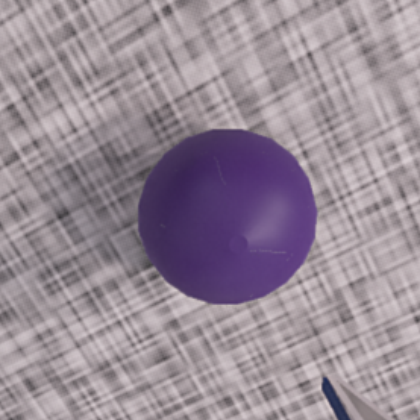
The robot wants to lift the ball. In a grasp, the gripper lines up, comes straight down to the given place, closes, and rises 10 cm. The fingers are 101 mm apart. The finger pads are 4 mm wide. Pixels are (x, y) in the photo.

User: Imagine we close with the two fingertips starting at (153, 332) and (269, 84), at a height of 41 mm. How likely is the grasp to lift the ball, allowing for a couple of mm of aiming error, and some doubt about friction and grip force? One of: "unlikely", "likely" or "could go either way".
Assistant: likely
